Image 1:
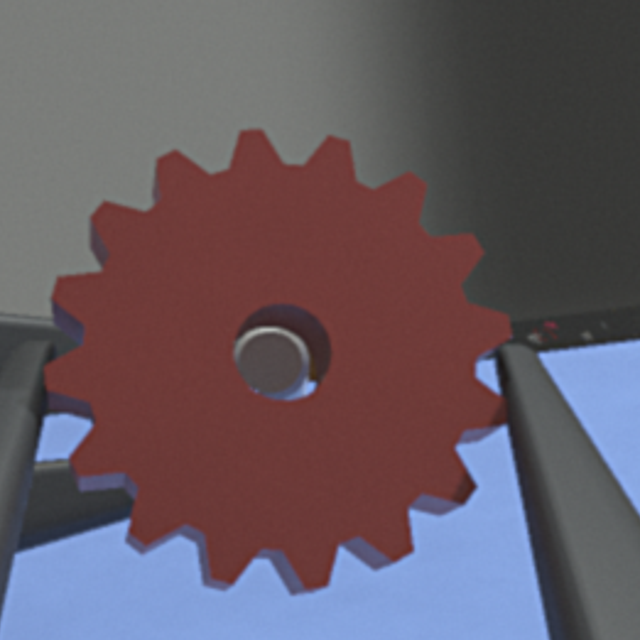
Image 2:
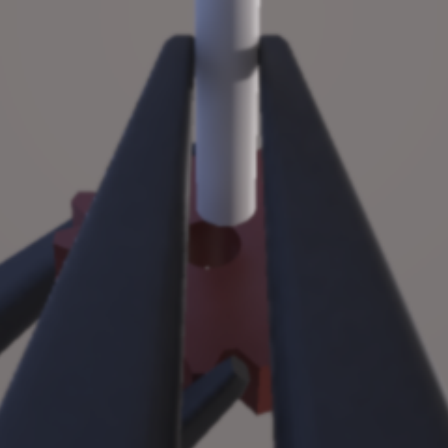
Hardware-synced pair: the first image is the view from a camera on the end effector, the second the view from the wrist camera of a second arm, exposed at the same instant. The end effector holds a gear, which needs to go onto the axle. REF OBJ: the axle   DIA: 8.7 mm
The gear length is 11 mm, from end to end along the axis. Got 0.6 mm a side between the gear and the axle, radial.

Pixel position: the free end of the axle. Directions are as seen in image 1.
[270, 361]
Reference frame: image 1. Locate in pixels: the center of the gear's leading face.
[270, 373]
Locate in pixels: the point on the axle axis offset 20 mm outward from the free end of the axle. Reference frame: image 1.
[270, 318]
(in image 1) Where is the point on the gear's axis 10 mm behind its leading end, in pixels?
[282, 352]
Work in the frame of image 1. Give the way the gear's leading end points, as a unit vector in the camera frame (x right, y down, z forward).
[-0.12, 0.22, 0.97]
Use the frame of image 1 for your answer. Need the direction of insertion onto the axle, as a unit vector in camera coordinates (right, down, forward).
[0.00, 0.22, 0.98]
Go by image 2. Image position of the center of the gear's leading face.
[208, 243]
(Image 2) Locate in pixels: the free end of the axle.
[225, 211]
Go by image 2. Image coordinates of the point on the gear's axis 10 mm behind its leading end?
[208, 287]
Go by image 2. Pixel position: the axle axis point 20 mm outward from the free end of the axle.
[225, 311]
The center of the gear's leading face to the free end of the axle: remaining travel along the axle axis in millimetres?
6.0 mm
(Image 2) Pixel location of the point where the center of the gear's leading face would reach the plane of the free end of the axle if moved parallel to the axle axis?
[208, 212]
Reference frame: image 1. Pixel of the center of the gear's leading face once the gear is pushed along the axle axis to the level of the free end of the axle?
[270, 384]
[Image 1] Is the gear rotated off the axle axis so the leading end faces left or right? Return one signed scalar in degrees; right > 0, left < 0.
-7
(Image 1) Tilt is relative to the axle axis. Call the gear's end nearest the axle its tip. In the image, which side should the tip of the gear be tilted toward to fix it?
Right
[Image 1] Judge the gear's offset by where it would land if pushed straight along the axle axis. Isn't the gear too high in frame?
No
